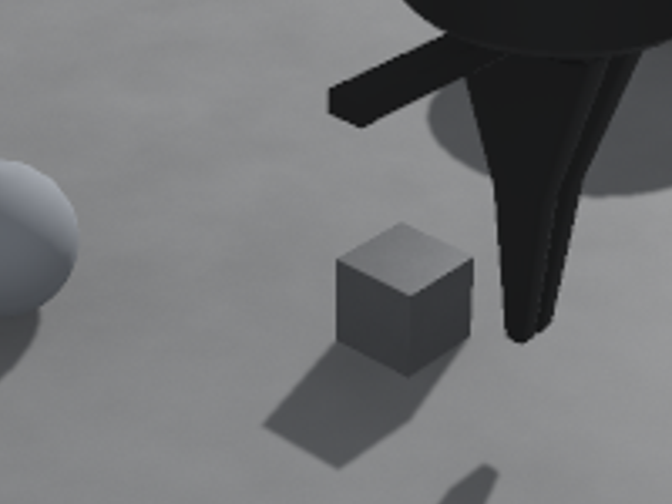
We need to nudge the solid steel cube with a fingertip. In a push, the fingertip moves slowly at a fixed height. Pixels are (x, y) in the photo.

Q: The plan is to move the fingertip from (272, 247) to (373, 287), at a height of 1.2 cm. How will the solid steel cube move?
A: It slides along with almost no turn.
